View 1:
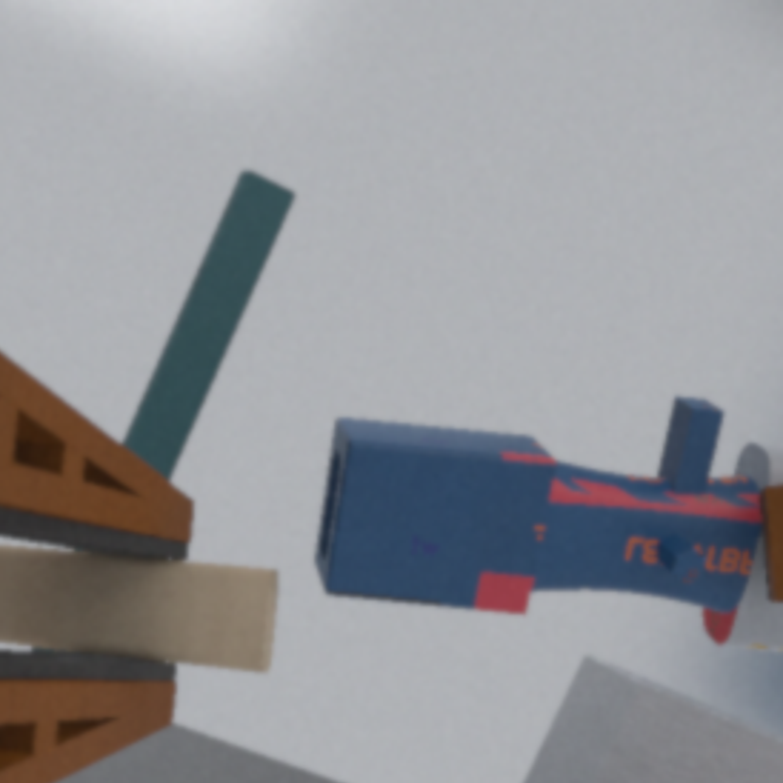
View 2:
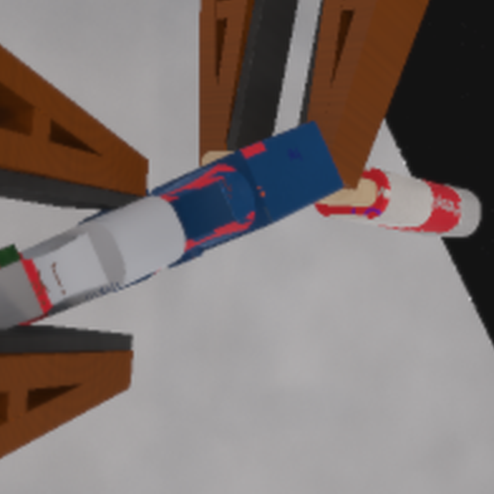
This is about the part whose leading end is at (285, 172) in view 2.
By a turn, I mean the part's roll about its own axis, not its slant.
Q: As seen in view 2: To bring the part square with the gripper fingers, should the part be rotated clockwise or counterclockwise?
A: clockwise

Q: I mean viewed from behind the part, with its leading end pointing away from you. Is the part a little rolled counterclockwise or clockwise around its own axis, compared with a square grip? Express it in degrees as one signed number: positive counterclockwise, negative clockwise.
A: 21
